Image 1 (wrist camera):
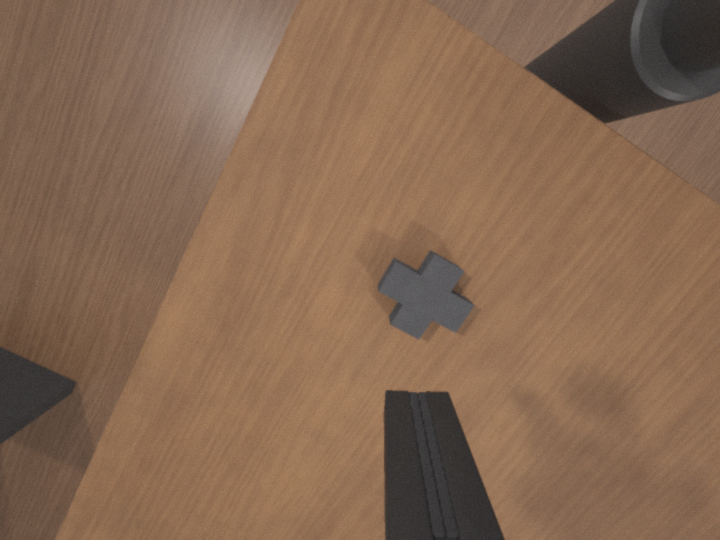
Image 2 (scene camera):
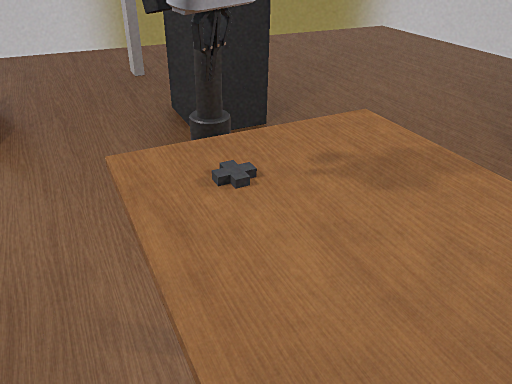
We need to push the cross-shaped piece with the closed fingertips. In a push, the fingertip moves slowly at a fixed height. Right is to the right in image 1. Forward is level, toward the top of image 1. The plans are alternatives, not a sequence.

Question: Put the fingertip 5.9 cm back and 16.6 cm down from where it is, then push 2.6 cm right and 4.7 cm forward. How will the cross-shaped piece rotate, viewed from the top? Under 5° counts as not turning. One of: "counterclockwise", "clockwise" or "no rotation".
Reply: clockwise

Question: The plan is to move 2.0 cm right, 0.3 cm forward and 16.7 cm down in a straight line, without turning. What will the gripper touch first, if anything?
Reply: The cross-shaped piece

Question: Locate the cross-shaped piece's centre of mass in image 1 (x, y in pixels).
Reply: [424, 295]

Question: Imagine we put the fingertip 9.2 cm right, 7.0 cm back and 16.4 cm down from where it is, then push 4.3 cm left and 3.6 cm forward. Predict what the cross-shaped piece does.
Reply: It slides along with almost no turn.

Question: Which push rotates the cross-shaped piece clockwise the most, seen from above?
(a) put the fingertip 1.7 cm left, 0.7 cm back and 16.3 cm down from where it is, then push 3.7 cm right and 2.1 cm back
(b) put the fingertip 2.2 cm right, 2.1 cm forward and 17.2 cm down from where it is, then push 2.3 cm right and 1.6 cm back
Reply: (b)

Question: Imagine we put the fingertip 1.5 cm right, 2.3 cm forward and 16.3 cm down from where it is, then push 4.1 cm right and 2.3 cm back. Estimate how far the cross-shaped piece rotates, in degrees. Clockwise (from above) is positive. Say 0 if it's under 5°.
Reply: 36

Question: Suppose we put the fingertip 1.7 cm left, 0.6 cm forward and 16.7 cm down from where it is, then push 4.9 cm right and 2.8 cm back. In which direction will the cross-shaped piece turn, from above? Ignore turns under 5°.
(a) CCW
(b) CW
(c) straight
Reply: c

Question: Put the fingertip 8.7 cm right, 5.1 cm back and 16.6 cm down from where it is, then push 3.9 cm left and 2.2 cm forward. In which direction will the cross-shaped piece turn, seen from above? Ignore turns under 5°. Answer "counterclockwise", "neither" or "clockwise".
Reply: neither

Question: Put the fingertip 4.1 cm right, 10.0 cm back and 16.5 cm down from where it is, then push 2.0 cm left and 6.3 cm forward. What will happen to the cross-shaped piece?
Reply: It slides, and turns clockwise by about 20° (seen from above).

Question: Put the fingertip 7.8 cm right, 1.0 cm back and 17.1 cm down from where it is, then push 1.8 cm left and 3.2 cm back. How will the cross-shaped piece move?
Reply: It slides, and turns clockwise by about 35° (seen from above).

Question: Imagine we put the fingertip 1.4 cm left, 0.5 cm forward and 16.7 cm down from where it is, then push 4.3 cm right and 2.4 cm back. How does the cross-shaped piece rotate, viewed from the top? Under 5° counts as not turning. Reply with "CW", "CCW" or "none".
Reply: none

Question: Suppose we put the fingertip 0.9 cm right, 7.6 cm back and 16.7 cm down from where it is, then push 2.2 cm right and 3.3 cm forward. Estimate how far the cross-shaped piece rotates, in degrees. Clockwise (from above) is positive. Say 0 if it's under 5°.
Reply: -14

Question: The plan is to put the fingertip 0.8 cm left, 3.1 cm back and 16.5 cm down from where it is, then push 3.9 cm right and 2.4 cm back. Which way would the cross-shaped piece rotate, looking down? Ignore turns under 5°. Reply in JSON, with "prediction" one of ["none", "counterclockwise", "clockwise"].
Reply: {"prediction": "counterclockwise"}

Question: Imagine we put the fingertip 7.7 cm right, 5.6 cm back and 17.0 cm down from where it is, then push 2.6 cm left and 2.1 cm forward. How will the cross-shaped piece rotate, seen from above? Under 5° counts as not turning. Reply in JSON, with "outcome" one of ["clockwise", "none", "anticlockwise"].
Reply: {"outcome": "none"}
